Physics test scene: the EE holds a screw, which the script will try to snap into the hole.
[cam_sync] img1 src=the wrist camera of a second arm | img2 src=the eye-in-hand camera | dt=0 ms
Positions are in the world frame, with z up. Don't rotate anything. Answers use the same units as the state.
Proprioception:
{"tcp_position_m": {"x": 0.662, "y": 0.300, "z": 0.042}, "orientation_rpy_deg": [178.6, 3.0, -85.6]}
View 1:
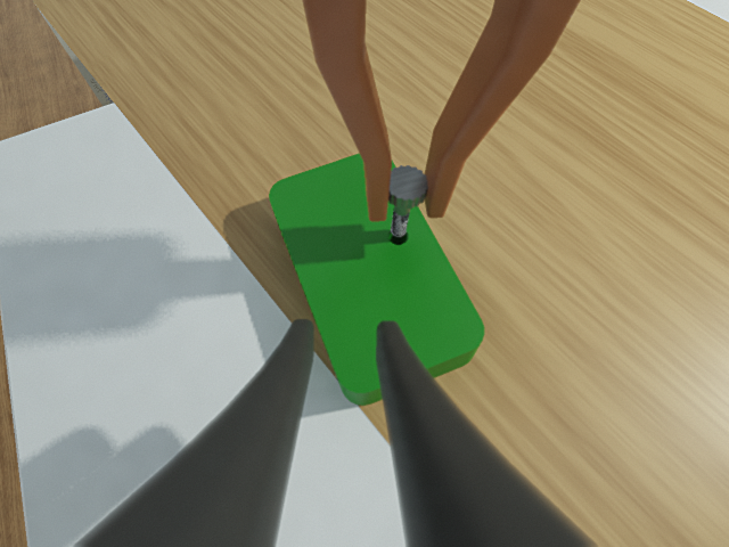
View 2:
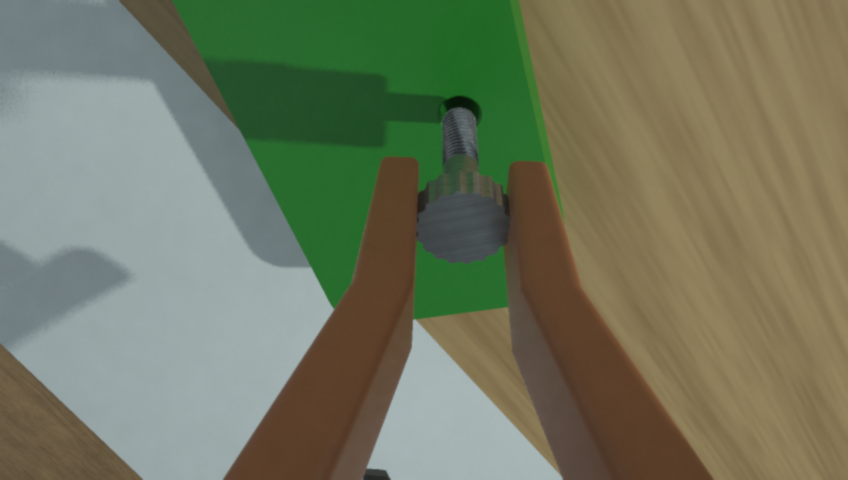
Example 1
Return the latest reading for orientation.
[178.6, 3.0, -85.6]

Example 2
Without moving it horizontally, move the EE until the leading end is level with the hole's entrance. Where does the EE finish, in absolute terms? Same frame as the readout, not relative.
{"x": 0.662, "y": 0.300, "z": 0.039}
